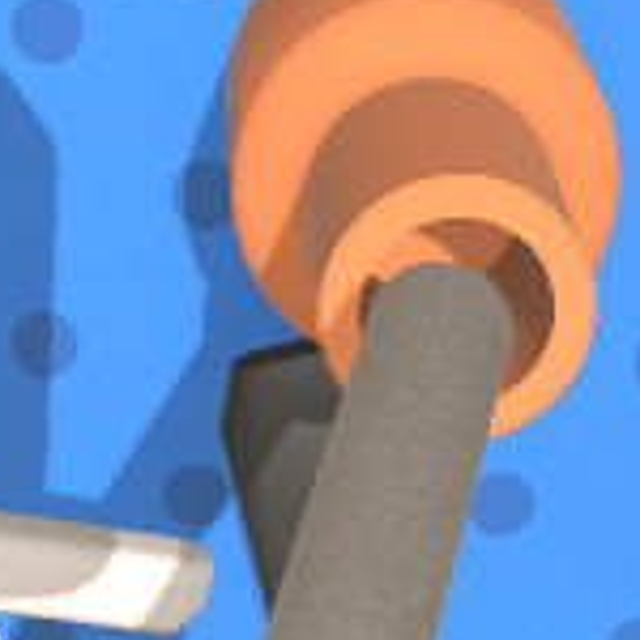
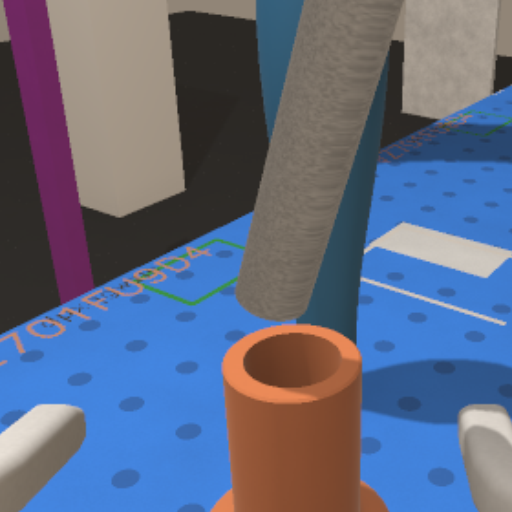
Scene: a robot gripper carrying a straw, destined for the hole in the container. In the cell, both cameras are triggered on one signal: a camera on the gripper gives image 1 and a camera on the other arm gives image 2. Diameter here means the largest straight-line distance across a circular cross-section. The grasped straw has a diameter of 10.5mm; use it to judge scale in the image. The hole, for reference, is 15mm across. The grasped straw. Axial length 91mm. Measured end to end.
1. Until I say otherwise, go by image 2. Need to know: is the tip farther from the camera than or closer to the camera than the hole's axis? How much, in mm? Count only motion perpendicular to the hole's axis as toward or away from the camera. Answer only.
closer, 2.5 mm
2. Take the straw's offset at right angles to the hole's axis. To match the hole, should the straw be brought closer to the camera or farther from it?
Farther
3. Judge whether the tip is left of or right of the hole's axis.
left
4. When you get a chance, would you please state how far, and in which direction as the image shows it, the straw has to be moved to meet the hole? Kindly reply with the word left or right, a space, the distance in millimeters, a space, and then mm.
right 2.7 mm
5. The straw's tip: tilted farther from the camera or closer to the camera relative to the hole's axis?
farther
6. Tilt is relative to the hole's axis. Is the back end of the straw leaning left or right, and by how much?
Right, 14°
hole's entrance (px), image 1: (456, 313)
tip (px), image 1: (441, 325)
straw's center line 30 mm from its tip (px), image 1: (373, 558)
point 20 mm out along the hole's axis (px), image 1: (478, 399)
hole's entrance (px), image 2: (292, 358)
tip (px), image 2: (271, 296)
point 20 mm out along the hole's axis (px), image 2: (288, 239)
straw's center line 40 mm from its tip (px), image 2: (346, 27)
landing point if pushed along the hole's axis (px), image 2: (275, 369)
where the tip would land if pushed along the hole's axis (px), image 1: (430, 275)
